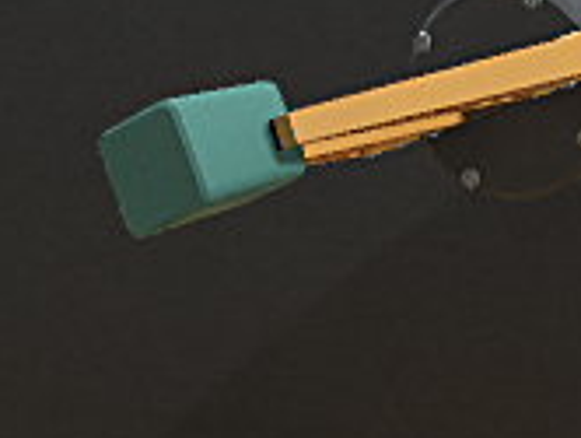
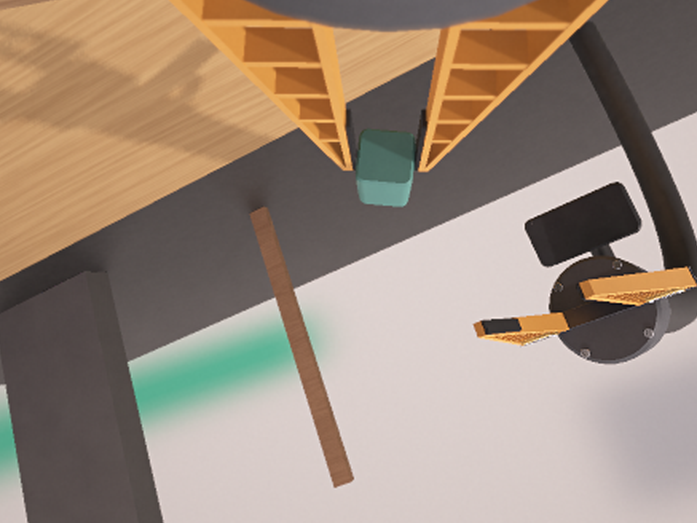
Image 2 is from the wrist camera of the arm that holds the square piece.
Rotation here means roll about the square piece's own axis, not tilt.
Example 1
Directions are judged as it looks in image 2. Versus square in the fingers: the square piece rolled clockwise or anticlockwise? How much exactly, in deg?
5° clockwise
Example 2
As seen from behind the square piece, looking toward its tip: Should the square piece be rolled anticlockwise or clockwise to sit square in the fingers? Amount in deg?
5° anticlockwise
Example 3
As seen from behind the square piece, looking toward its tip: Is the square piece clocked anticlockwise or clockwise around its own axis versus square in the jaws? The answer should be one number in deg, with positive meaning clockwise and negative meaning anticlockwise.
5
